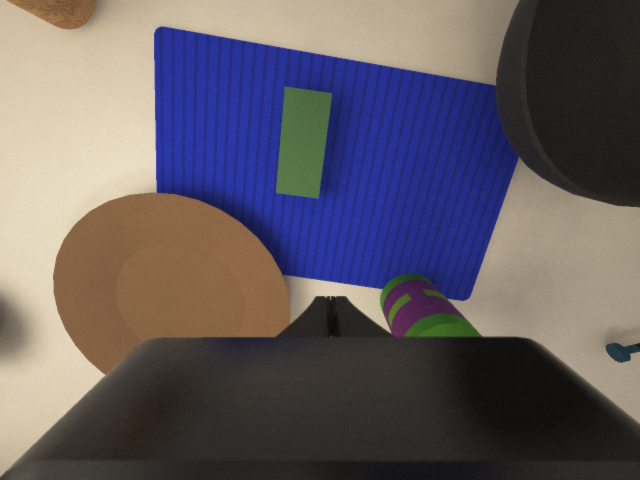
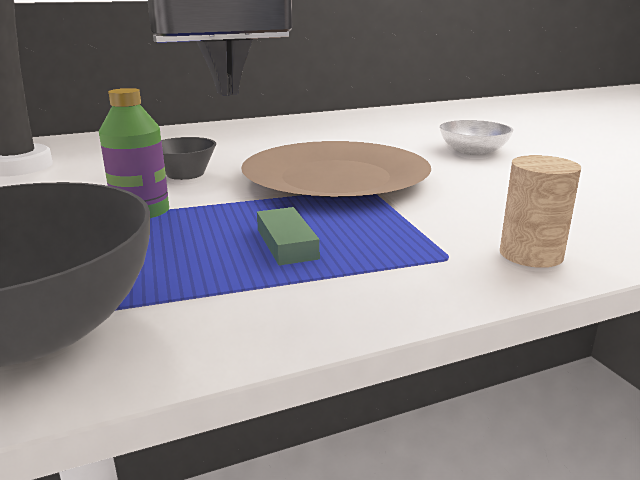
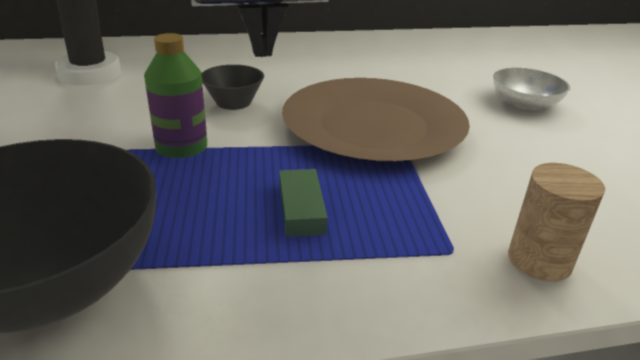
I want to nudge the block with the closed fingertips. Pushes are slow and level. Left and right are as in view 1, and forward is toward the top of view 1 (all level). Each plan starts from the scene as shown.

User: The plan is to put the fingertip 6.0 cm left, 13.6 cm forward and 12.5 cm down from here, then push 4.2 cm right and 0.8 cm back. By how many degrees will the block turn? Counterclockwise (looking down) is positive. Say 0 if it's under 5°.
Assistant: -29

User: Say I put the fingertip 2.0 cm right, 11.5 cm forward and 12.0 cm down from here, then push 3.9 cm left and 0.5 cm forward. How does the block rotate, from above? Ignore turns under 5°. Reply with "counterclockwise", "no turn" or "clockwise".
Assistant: counterclockwise

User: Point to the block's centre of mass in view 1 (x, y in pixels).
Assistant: [303, 146]

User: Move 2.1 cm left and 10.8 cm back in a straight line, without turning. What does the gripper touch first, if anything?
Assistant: Nothing

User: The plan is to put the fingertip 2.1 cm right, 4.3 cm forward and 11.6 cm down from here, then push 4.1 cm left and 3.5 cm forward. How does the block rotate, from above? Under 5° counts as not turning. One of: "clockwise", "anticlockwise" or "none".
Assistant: clockwise

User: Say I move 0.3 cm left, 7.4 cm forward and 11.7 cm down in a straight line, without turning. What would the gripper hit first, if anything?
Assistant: The block
